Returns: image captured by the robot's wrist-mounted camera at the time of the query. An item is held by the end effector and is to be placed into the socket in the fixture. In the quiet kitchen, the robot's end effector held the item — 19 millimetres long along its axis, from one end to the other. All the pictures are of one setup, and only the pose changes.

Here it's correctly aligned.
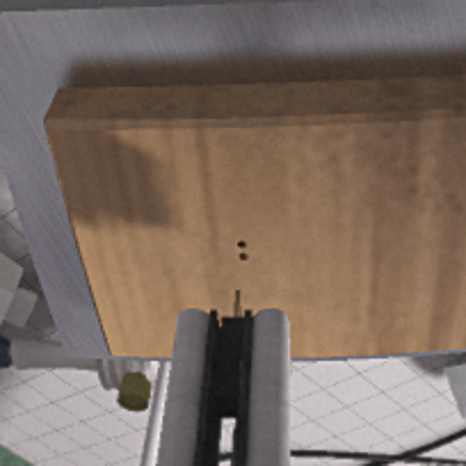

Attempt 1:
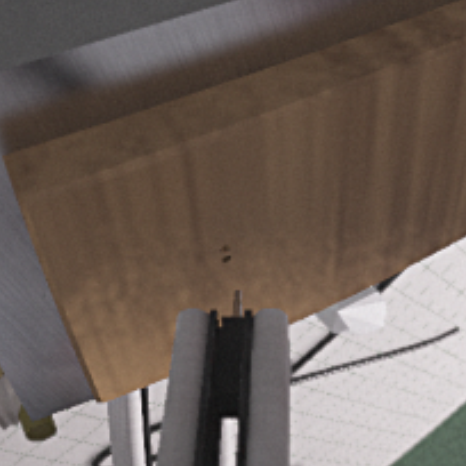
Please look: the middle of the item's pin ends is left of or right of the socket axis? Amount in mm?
left, 2 mm
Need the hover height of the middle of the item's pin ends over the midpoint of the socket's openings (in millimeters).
8 mm

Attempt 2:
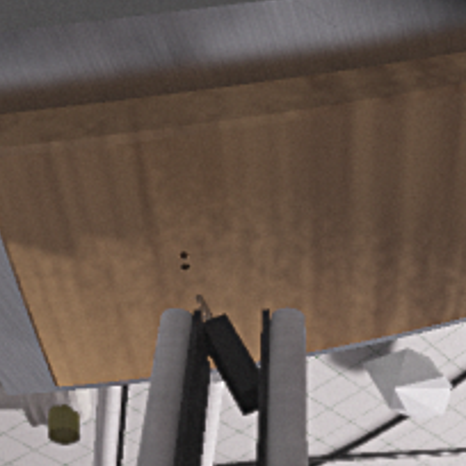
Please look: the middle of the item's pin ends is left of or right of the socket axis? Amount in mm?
right, 1 mm
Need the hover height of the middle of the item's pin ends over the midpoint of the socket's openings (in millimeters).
9 mm

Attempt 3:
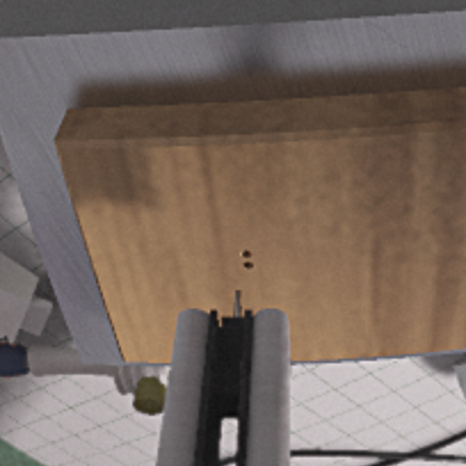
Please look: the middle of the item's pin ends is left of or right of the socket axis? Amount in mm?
left, 1 mm
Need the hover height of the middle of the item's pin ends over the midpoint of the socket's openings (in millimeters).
12 mm
